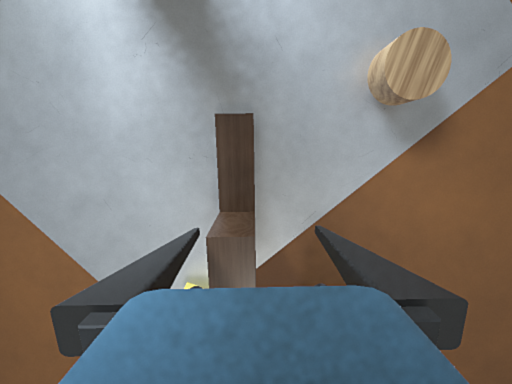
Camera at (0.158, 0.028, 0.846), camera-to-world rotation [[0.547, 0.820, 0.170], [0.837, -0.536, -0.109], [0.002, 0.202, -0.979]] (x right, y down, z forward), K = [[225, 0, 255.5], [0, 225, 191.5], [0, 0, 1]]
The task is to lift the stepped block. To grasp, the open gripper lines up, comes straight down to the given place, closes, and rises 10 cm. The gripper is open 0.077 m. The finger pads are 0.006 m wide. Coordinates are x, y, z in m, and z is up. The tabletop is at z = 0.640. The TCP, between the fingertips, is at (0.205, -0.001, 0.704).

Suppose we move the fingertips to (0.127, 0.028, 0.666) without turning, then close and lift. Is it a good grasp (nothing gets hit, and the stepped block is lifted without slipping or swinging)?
No.

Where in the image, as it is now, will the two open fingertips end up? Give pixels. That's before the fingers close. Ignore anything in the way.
(182, 112) and (283, 110)

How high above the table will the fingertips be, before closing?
0.026 m

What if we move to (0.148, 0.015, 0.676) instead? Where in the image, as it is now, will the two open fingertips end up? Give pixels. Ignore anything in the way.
(181, 145) and (285, 143)

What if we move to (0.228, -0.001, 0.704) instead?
(219, 257) and (331, 255)

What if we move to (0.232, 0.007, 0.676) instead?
(235, 239) and (331, 237)

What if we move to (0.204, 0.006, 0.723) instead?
(201, 235) and (333, 233)

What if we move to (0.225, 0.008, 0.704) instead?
(227, 247) and (340, 245)

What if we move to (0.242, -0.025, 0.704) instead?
(203, 289) and (312, 287)

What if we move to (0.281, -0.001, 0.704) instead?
(261, 313) and (366, 311)
